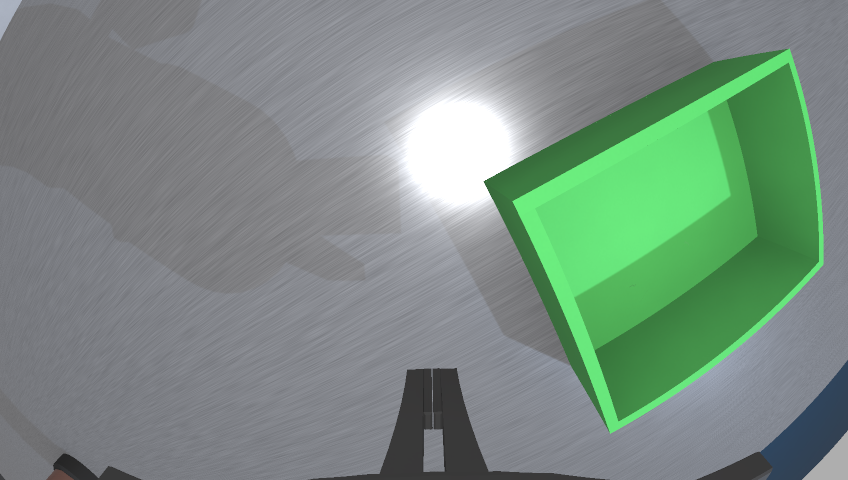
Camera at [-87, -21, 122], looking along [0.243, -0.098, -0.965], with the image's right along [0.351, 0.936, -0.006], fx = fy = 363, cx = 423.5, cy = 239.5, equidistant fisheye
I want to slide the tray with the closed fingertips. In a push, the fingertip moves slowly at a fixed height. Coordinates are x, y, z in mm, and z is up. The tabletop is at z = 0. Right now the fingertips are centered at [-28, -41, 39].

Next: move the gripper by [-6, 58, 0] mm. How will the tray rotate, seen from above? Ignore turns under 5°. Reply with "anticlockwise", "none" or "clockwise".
none

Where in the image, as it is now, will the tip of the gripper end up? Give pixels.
[621, 287]
